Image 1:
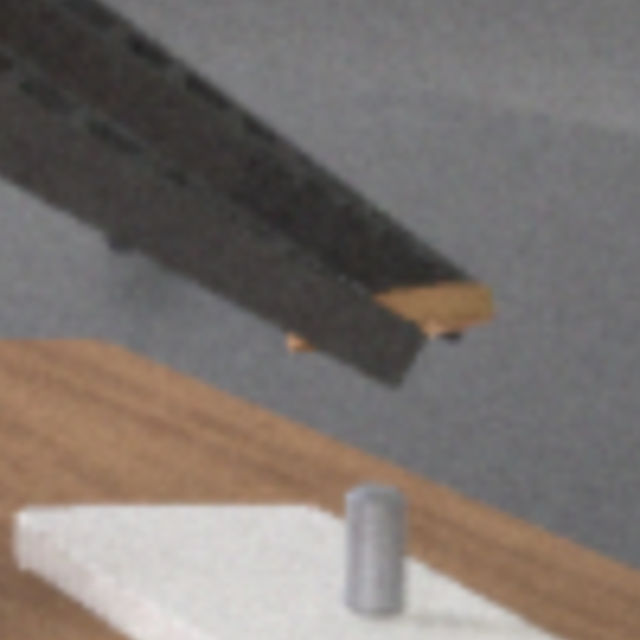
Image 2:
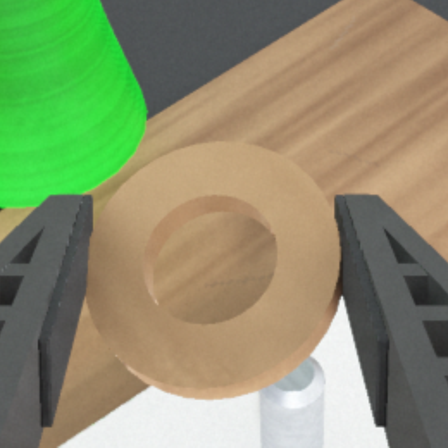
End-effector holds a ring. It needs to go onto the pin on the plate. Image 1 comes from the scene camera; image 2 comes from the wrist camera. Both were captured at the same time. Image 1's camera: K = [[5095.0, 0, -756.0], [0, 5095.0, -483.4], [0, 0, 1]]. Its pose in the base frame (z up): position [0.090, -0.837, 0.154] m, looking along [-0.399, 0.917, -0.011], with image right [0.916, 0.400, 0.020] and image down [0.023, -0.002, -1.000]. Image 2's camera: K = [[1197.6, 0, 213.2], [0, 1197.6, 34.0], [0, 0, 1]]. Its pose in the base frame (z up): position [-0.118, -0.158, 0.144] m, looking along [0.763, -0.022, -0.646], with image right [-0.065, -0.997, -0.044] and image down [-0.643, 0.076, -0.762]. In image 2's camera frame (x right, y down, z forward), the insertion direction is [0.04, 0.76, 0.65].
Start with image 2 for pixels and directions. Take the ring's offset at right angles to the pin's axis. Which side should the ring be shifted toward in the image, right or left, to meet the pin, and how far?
Right, 7.8 mm

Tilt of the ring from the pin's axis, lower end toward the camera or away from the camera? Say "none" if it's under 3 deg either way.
Away

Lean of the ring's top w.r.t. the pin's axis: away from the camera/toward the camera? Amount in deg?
Toward, 16 deg

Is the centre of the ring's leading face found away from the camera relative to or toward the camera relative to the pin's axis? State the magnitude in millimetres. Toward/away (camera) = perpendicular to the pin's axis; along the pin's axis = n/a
Toward, 0.3 mm
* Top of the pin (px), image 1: [376, 488]
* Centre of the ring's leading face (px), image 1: [392, 333]
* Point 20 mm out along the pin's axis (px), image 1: [380, 335]
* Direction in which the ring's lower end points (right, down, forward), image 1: [0.14, 0.95, -0.27]
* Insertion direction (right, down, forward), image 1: [-0.02, 1.00, 0.01]
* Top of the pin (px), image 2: [291, 372]
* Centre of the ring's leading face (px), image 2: [218, 273]
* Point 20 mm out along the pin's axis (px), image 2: [291, 262]
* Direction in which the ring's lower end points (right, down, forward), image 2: [0.22, 0.55, 0.81]
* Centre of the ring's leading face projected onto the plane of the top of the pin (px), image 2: [224, 376]
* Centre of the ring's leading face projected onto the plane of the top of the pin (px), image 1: [389, 477]
